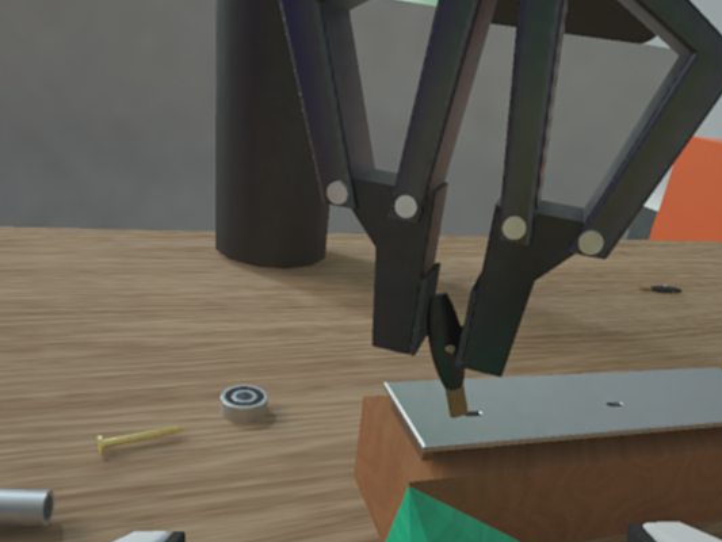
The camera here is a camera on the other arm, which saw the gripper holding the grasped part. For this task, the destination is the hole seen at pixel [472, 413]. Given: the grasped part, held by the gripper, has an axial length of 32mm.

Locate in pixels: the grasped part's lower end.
(459, 414)
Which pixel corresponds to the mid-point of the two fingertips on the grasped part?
(441, 349)
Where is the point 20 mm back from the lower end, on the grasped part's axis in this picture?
(446, 341)
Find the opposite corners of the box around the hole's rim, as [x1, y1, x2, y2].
[462, 410, 481, 416]
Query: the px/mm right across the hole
3.5
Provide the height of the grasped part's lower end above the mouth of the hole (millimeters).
9.7 mm
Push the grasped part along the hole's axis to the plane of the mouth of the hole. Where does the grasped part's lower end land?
(452, 446)
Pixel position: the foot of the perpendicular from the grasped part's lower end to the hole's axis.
(478, 384)
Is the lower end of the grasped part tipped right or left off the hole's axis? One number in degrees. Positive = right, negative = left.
20
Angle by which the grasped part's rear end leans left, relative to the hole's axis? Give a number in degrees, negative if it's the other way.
20
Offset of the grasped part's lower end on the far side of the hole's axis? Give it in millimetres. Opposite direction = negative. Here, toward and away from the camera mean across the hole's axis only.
-19.0
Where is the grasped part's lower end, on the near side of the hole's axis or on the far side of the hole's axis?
near side
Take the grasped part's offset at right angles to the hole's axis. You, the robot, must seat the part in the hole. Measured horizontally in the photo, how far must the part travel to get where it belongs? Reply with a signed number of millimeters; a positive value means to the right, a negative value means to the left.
+3.2 mm
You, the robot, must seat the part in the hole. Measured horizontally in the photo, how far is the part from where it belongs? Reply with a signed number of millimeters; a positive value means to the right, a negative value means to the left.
-3.2 mm
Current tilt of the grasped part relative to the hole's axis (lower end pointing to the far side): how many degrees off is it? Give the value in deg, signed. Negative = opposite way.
-2
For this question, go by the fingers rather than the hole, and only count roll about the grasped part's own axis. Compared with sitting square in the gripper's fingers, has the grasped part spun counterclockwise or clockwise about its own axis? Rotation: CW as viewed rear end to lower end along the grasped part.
counterclockwise
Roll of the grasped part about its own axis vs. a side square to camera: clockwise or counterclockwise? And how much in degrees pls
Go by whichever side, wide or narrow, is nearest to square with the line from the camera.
Unclear from this view: somewhere between 0° and 32° counterclockwise. A closer look or another angle would help.
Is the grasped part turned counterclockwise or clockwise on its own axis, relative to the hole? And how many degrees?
Hard to tell from this view: somewhere between 12° clockwise and 21° counterclockwise. I'd look again from closer, or from another side.
